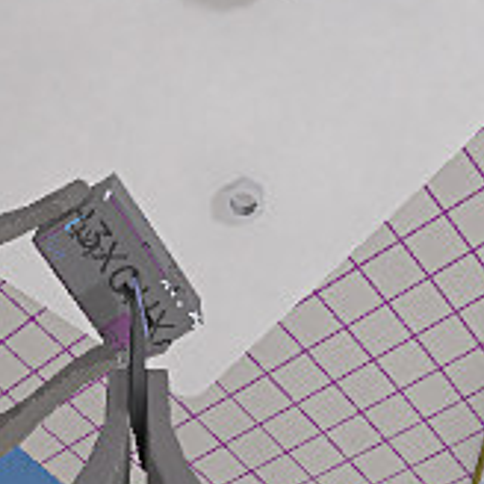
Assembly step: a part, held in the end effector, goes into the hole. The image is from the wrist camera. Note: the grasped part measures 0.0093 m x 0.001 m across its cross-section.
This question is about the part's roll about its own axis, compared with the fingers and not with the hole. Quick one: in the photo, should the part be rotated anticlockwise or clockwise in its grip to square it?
It should be rotated clockwise in its grip.
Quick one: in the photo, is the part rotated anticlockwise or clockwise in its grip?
It's rotated anticlockwise in its grip.
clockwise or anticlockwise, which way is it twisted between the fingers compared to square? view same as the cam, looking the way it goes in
anticlockwise
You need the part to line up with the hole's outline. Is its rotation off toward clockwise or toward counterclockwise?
It's off toward clockwise.
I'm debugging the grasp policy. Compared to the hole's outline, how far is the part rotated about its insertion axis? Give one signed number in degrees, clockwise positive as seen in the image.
22°
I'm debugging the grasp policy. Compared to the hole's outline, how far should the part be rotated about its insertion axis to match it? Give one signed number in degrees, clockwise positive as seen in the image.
-22°
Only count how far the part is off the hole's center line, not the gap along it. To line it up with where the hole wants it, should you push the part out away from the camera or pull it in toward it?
Push out
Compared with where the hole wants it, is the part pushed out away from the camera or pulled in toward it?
Pulled in
